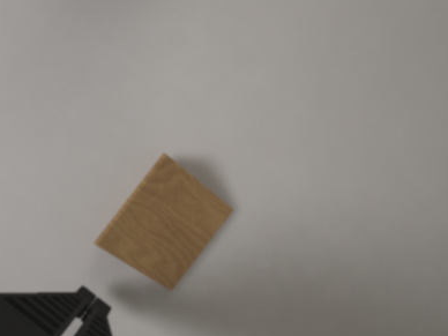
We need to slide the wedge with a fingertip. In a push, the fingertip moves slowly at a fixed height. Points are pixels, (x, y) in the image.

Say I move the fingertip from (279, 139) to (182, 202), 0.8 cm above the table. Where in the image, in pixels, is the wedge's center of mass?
(158, 217)

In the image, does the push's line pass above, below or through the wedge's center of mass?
Through it

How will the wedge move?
It slides along with almost no turn.
